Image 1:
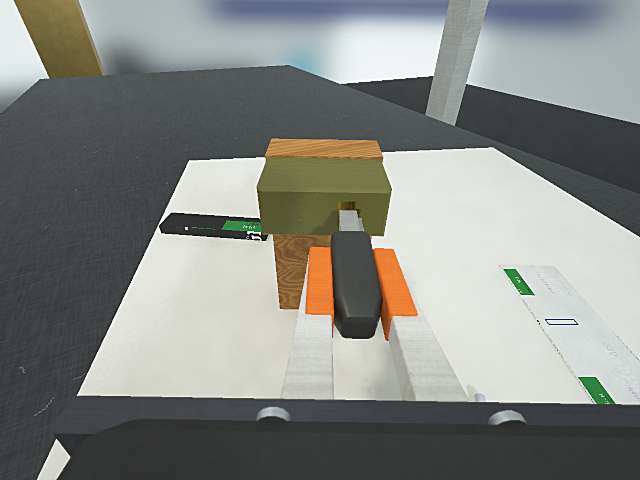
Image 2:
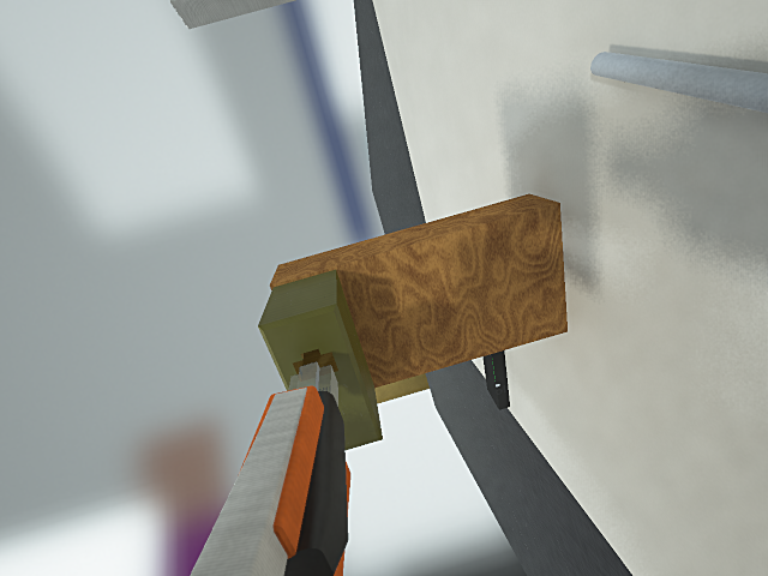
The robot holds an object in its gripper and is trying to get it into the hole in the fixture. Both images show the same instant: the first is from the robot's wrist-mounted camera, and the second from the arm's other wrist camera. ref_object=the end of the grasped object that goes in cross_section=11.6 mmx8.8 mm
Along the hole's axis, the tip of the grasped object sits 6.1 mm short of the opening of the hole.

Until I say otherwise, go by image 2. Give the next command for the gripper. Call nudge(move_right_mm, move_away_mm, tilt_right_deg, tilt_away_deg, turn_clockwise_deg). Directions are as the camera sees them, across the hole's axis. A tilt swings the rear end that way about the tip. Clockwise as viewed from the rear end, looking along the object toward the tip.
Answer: nudge(0.0, 0.0, 0, 0, 0)
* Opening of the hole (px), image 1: [346, 214]
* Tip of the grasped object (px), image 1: [347, 222]
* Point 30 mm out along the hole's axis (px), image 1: [351, 262]
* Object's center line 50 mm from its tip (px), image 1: [358, 326]
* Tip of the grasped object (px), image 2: [314, 379]
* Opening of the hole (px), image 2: [315, 367]
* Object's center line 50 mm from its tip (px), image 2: [300, 567]
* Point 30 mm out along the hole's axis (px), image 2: [309, 443]
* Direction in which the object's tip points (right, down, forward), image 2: [-0.13, -0.37, 0.92]
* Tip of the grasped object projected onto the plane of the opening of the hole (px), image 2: [315, 367]
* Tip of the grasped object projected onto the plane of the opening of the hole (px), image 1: [346, 214]
